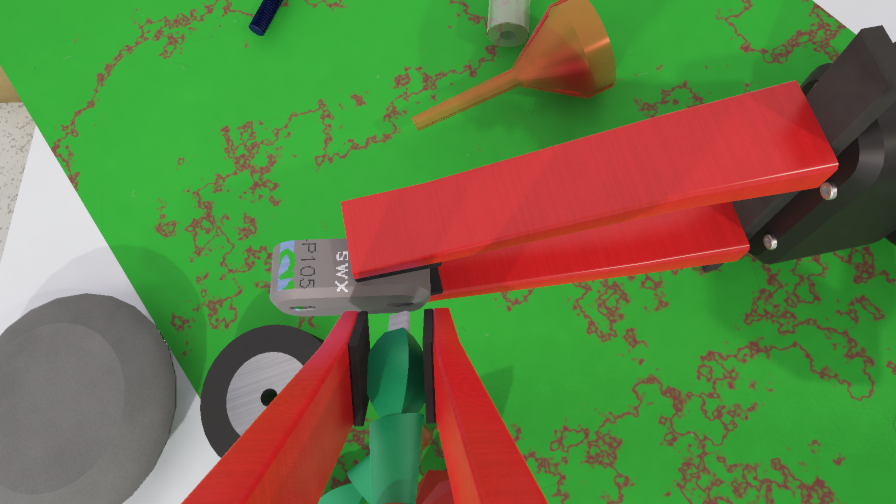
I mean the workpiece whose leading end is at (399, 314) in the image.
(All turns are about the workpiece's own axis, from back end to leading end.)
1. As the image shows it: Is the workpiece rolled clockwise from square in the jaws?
no
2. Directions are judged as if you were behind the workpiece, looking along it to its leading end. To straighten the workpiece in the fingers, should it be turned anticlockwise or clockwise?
clockwise
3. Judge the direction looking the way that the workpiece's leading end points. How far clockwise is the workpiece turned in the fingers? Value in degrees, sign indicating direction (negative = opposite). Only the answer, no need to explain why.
-25
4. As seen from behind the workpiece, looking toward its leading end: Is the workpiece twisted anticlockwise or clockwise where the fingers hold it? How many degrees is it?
25° anticlockwise
